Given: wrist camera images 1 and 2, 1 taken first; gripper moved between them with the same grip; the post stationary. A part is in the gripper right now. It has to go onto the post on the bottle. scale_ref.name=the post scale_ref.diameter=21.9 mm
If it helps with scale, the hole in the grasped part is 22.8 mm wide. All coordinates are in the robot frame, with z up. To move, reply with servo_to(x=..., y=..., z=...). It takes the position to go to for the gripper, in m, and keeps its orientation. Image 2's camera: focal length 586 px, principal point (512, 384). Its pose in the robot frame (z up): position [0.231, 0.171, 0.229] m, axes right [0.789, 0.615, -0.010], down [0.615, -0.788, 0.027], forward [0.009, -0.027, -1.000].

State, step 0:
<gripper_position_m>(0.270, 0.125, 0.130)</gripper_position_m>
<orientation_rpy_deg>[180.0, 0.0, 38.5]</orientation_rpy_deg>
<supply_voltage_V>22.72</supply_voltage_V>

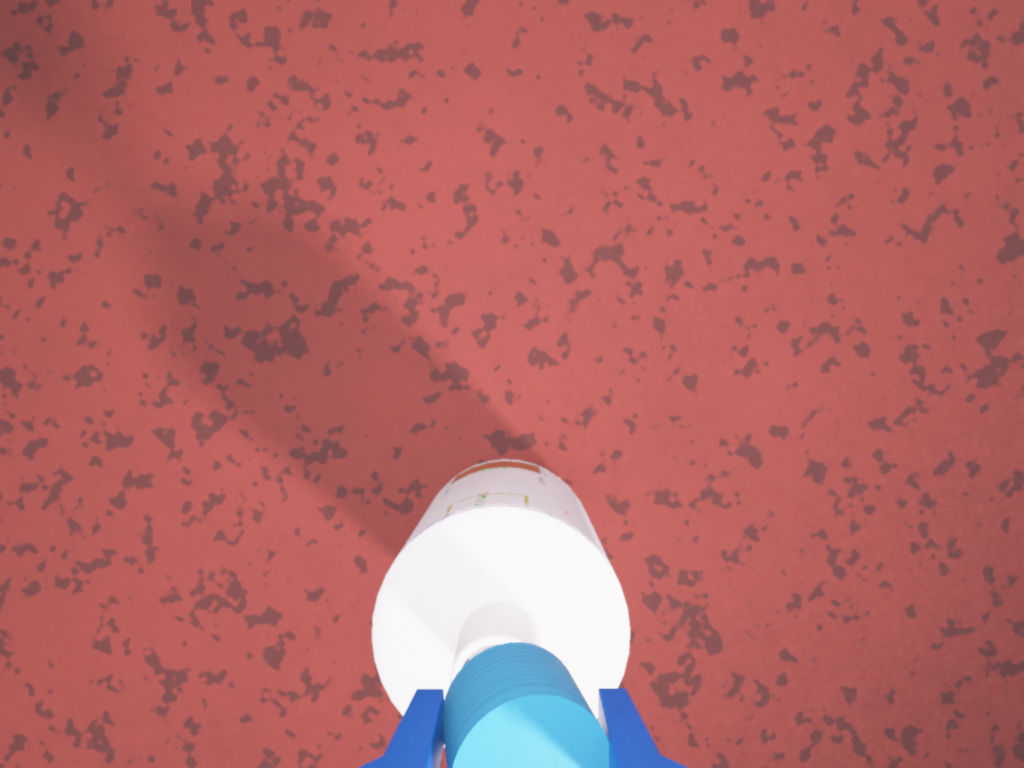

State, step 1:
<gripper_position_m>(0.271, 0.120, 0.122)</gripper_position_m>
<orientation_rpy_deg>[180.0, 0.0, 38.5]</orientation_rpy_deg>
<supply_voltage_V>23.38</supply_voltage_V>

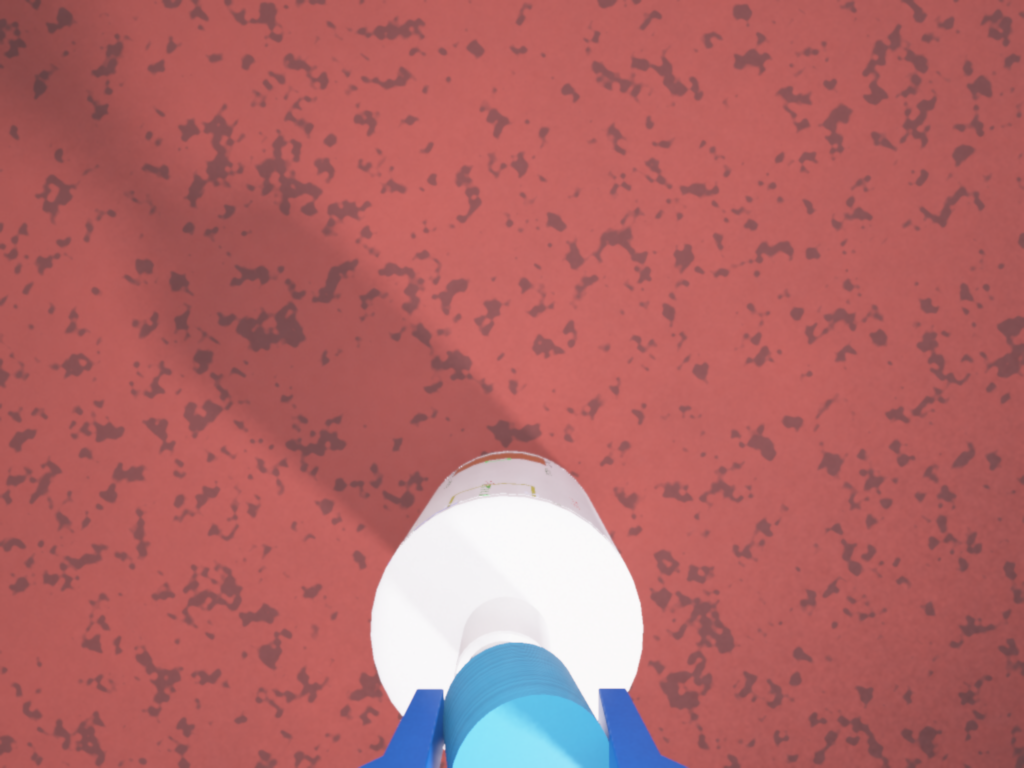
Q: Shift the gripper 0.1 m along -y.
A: servo_to(x=0.271, y=0.020, z=0.122)
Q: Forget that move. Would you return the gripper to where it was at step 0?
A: servo_to(x=0.270, y=0.125, z=0.130)
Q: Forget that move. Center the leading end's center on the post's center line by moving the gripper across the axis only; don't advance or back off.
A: servo_to(x=0.271, y=0.118, z=0.122)
